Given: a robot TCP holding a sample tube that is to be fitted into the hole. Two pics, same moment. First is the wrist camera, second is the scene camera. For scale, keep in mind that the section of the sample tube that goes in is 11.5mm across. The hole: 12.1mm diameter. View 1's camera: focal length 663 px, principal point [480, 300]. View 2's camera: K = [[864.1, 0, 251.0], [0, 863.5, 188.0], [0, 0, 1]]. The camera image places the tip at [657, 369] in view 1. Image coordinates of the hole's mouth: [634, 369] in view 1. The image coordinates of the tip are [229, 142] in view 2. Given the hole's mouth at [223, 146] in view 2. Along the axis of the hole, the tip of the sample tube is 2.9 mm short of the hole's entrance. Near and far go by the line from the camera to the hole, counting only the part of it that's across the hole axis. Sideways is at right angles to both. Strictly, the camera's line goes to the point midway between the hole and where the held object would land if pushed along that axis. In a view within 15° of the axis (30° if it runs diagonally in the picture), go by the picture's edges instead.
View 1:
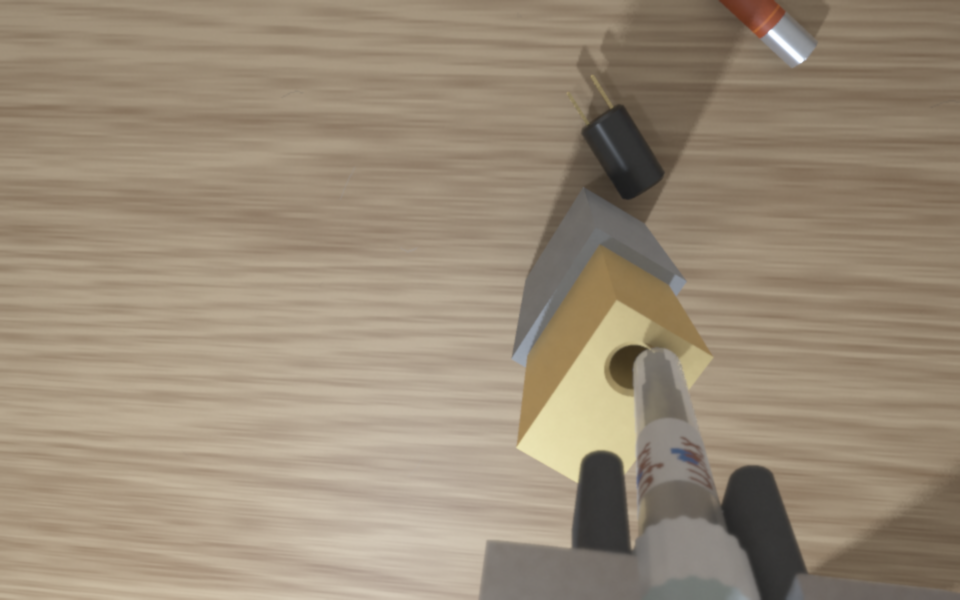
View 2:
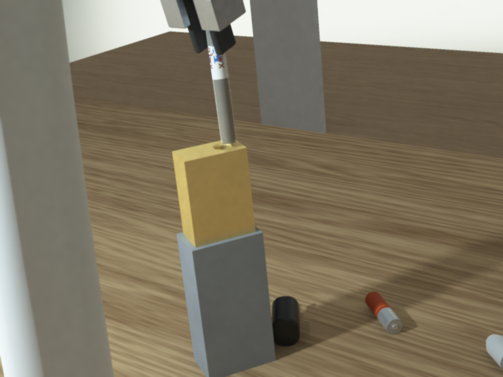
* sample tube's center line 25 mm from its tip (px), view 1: [662, 405]
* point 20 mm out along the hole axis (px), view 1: [644, 404]
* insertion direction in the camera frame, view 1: [0.11, -0.28, 0.95]
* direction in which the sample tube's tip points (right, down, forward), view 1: [0.21, -0.20, 0.96]
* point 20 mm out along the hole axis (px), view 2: [220, 119]
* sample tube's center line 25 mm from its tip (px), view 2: [224, 108]
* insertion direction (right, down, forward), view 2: [0.10, 0.93, 0.37]
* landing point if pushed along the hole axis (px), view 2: [229, 146]
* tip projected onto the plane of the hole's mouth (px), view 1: [655, 364]
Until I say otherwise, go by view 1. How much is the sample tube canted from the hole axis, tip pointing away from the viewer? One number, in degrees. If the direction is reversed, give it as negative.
7
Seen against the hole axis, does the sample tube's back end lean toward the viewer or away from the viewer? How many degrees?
7° toward
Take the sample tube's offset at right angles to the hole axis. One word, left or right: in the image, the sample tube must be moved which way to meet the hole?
left
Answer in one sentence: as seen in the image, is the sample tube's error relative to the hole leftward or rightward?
Its error is rightward.
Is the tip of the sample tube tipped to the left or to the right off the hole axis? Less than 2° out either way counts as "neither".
right
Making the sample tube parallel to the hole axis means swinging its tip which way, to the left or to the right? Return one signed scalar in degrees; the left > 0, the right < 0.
4
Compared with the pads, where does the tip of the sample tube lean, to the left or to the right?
right
